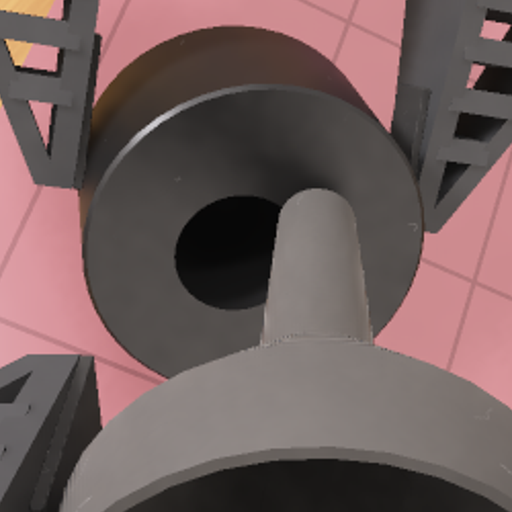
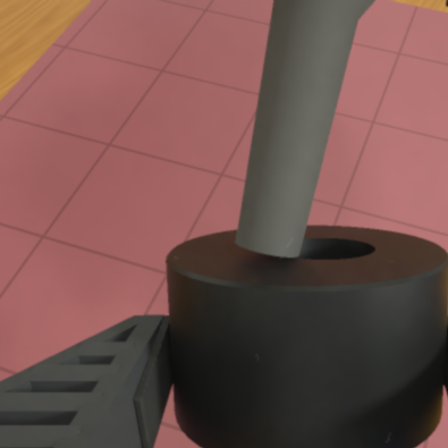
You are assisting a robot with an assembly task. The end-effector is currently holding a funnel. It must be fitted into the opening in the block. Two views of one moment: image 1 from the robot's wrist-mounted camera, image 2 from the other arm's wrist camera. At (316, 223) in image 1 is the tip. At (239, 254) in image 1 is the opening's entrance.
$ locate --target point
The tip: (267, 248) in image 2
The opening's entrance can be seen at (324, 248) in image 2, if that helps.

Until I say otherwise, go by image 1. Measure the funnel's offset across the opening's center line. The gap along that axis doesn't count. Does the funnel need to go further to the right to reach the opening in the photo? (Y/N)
N
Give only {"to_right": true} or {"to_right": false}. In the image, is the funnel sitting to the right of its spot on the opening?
{"to_right": true}
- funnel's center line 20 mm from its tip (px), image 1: (316, 317)
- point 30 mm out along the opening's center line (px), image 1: (291, 408)
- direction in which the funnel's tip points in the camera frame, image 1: [0.00, -0.47, 0.88]
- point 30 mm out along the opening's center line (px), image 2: (325, 23)
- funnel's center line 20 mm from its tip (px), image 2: (298, 97)
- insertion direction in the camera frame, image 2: [0.00, 0.97, 0.23]
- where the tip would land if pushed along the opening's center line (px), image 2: (267, 256)
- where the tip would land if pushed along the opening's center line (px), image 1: (314, 219)
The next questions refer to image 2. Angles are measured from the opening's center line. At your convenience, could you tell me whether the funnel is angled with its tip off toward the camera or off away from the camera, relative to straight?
Toward
